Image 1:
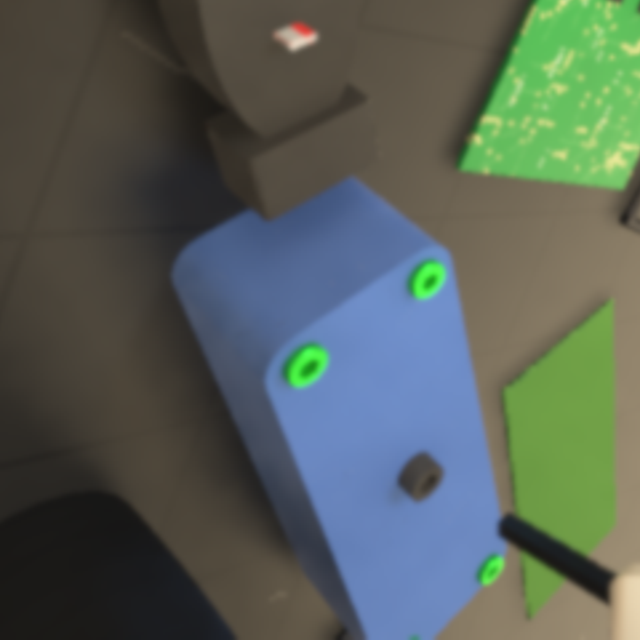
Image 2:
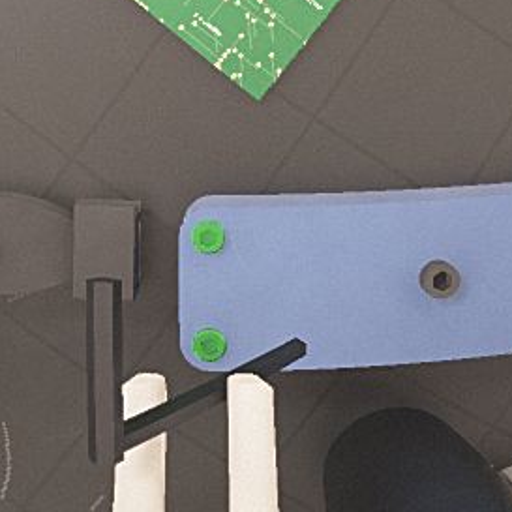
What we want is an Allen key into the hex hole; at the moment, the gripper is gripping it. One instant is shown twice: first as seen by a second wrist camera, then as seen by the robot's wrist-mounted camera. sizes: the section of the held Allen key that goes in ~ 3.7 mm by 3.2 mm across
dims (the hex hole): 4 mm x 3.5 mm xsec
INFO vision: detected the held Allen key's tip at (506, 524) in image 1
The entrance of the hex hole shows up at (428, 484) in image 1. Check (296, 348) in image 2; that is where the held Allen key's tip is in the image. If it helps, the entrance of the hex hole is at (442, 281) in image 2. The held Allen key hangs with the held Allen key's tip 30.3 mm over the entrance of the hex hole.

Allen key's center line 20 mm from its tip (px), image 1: (595, 579)
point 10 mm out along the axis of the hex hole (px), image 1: (463, 520)
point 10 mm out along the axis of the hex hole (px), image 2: (455, 290)
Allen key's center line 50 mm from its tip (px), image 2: (114, 440)
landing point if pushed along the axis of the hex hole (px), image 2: (283, 309)
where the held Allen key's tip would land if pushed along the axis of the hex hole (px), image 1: (380, 399)
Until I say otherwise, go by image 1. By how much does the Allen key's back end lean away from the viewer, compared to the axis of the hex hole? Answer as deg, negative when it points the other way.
-26
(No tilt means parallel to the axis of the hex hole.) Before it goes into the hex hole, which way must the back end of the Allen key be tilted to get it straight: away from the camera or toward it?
The back end must be tilted 26° away from the camera.
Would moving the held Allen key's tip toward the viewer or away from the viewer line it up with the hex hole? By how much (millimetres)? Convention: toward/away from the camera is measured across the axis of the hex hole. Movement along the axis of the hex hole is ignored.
away, 29 mm
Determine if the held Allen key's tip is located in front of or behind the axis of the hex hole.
in front
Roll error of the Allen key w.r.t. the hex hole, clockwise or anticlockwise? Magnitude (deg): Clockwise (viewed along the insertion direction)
0 degrees
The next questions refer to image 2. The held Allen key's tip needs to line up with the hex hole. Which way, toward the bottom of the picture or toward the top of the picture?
up
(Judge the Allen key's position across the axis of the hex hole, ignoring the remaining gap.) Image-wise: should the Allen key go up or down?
Up
